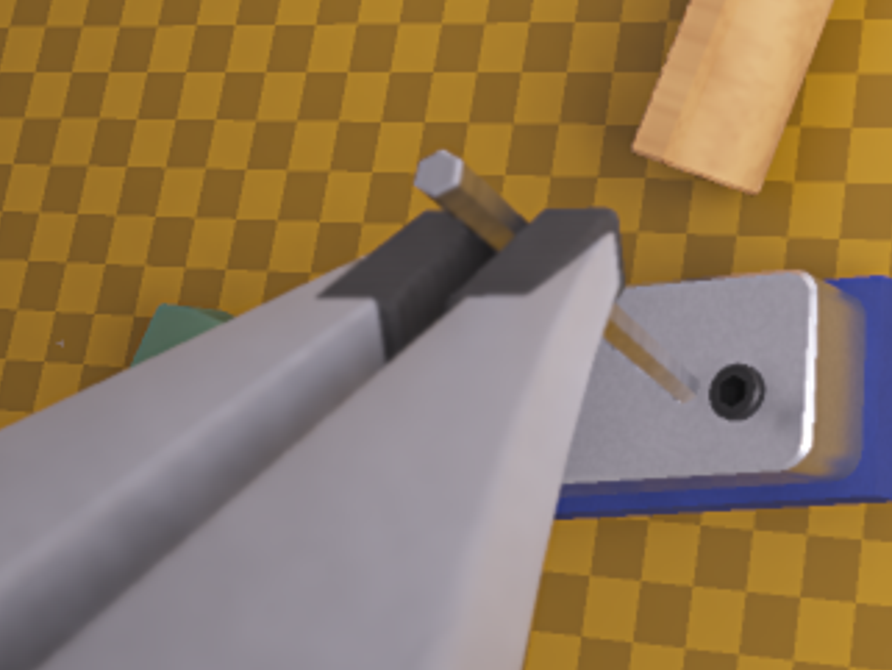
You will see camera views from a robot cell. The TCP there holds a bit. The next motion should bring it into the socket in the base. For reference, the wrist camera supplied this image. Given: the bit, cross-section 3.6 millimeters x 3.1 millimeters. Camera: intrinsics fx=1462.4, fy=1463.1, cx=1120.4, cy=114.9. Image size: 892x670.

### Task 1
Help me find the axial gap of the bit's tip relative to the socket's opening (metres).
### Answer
0.011

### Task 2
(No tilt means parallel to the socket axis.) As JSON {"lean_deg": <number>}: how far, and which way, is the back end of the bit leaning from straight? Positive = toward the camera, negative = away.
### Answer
{"lean_deg": 14}

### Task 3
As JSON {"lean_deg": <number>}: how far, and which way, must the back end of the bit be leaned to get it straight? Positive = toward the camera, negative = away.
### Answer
{"lean_deg": -14}

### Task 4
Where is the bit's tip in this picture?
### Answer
(685,388)

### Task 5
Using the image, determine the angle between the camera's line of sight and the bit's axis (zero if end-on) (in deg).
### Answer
20

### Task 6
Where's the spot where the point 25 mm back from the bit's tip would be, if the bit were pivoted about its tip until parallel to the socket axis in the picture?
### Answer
(553,352)

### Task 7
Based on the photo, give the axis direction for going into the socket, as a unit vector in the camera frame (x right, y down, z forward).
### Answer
[0.25, 0.32, 0.91]

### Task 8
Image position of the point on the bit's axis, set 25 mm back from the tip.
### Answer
(620,332)

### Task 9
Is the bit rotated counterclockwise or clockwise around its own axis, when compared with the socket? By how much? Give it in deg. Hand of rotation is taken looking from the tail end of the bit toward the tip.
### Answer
0 degrees

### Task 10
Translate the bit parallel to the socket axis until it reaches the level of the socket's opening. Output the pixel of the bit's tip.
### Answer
(731,401)

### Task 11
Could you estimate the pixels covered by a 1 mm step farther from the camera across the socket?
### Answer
7.2

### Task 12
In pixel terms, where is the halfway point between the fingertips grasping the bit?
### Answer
(525,251)

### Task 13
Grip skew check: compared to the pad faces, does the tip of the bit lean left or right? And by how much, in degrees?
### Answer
0 degrees

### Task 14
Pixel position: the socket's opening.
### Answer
(732,390)

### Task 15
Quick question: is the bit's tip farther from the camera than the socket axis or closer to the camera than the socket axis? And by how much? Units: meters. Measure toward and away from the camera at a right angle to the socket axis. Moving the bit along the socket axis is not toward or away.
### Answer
0.000 m

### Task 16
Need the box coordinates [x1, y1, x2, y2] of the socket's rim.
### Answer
[719, 375, 746, 406]

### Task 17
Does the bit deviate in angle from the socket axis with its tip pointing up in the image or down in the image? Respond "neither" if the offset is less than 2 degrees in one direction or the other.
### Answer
Down

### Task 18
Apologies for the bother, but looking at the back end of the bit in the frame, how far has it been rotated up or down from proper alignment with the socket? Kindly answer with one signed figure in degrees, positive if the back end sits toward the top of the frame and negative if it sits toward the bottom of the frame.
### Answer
+8°
